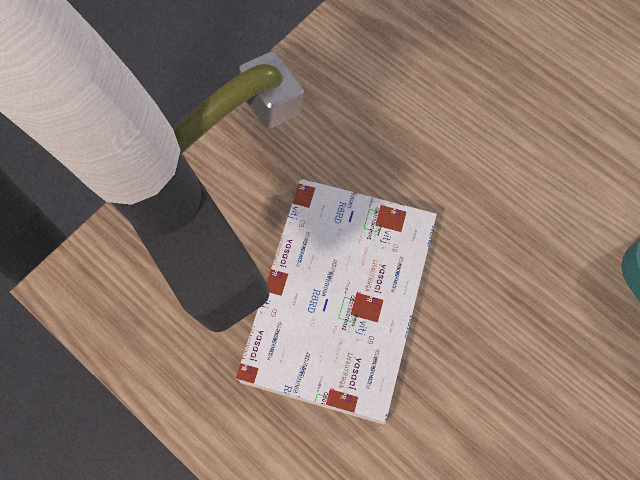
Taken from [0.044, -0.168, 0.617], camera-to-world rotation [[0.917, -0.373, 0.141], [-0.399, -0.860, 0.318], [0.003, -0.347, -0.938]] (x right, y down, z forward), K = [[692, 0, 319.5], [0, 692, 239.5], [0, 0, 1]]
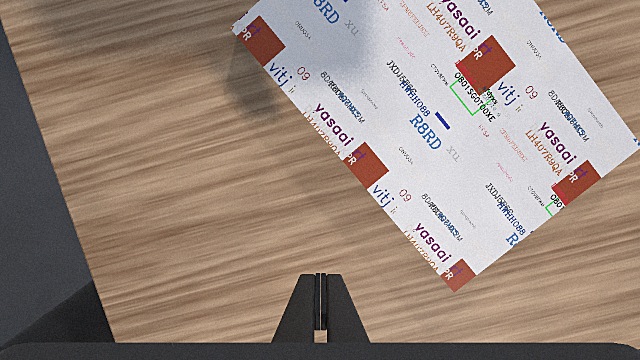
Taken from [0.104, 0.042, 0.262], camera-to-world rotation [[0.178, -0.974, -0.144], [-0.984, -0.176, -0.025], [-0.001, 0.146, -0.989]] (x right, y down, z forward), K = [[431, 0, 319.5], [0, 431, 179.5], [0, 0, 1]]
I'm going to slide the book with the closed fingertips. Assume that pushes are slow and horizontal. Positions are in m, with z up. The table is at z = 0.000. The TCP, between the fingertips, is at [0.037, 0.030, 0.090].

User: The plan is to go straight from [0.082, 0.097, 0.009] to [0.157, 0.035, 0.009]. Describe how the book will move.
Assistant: It slides, and turns clockwise by about 25° (seen from above).
